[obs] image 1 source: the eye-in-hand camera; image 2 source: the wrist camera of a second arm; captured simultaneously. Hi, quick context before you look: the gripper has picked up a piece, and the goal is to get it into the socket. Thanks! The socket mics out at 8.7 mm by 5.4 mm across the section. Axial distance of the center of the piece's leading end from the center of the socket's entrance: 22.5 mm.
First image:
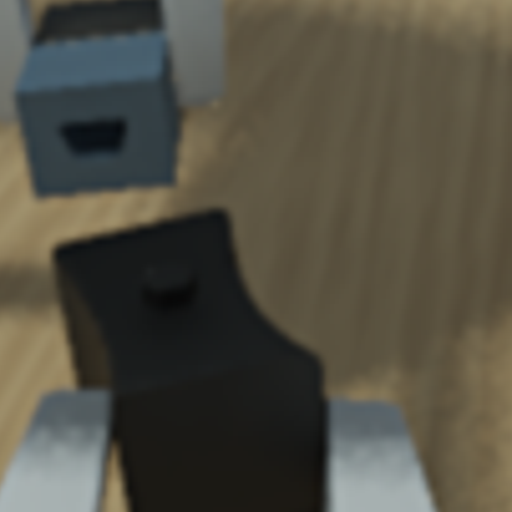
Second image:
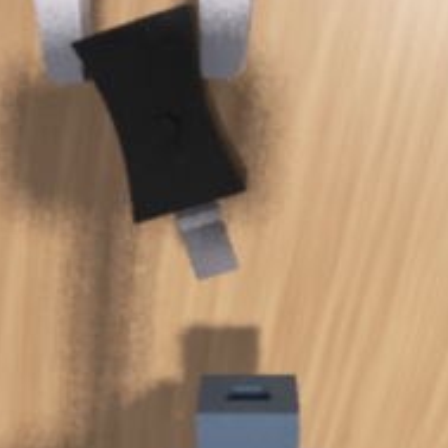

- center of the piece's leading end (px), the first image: (124, 244)
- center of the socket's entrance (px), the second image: (248, 393)
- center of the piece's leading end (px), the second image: (218, 271)
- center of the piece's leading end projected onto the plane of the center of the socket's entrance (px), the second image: (221, 385)

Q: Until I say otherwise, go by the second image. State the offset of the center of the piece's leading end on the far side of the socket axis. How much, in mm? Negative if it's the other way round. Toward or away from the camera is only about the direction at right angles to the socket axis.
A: 3.2

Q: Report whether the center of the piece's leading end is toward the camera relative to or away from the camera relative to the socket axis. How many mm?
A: 3.2 mm away
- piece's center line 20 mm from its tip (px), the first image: (163, 328)
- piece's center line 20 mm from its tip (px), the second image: (183, 163)
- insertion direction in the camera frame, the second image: [0.00, 0.88, 0.48]

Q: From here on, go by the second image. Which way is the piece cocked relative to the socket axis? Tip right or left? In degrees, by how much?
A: 16 degrees right

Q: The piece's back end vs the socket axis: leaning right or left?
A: left
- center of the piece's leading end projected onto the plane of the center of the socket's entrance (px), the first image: (139, 158)
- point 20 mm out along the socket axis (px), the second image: (247, 290)
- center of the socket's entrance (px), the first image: (95, 140)
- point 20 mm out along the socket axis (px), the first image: (77, 214)
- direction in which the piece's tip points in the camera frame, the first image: [-0.25, -0.45, 0.86]

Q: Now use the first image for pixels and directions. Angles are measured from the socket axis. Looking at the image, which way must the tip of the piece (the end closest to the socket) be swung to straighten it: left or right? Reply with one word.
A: right

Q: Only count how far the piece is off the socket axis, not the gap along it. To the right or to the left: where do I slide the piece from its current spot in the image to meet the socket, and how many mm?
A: To the left, 5.8 mm

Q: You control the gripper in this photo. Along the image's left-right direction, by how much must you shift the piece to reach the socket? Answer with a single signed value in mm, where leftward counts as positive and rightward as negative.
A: +5.8 mm
